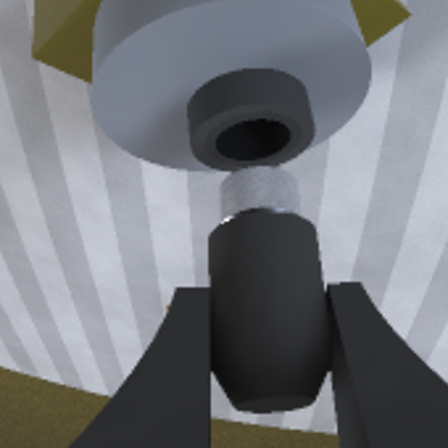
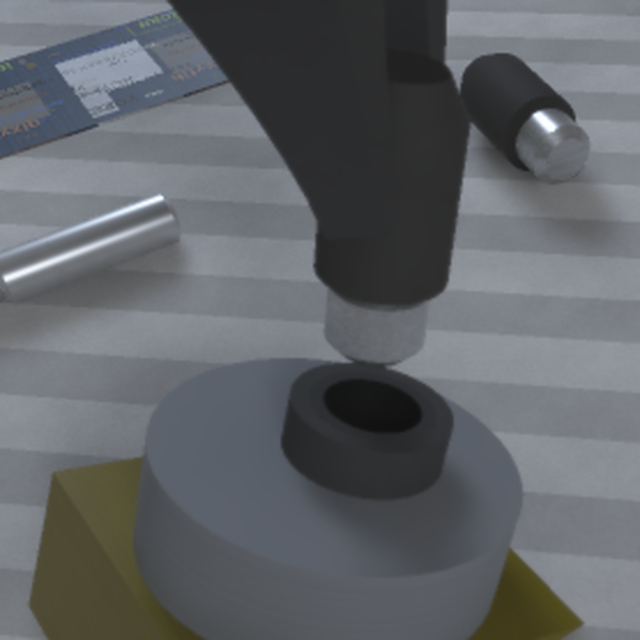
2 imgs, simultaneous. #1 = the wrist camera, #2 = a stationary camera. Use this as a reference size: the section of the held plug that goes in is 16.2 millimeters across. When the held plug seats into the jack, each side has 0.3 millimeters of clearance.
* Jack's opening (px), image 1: [253, 140]
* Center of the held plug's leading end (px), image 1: [258, 179]
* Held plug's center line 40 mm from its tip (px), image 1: [272, 368]
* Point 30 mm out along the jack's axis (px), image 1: [273, 269]
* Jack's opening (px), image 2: [373, 405]
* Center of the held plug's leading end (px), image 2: [373, 348]
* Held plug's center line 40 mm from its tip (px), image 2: [399, 112]
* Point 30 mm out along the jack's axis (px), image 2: [410, 242]
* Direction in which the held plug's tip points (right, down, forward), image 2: [-0.17, 0.82, 0.54]
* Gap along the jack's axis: 11 mm
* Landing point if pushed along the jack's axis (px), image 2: [360, 403]
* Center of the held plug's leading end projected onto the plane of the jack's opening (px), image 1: [251, 136]

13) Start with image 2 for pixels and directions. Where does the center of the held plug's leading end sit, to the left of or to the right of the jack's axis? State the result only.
Left

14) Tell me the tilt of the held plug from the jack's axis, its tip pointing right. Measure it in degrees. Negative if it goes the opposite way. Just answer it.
5

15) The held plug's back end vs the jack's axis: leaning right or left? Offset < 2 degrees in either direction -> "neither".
Left

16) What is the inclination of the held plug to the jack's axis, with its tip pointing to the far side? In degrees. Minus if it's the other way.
3

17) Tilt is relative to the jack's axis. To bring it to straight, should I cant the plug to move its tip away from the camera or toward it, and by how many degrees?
Tip toward the camera, 3°
